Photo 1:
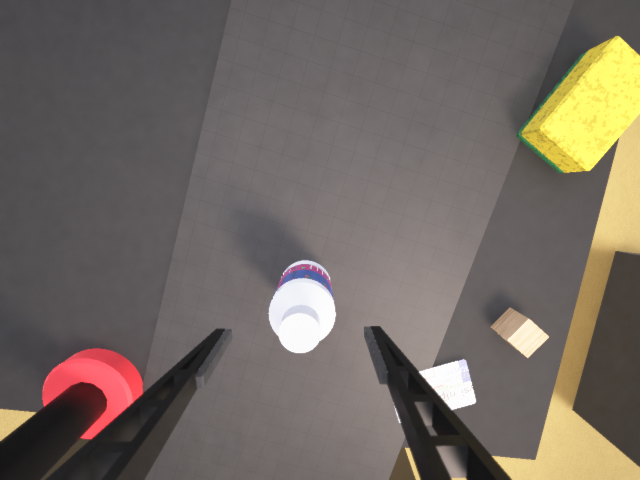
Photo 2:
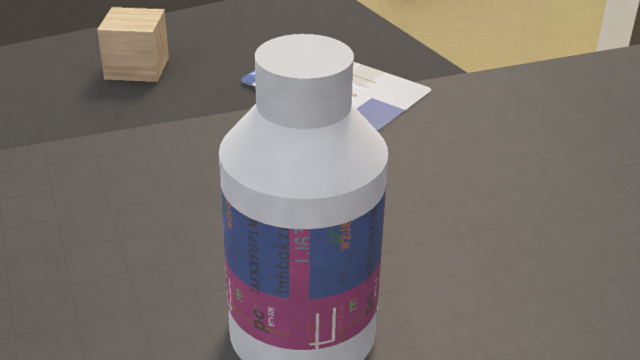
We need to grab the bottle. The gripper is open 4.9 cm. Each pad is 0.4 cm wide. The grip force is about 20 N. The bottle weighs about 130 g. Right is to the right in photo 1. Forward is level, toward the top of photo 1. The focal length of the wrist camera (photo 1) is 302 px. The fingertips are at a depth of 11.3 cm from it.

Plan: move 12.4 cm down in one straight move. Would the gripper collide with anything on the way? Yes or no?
No

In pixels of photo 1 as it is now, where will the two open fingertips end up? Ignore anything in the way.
[276, 259] and [339, 259]

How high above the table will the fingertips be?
6.4 cm
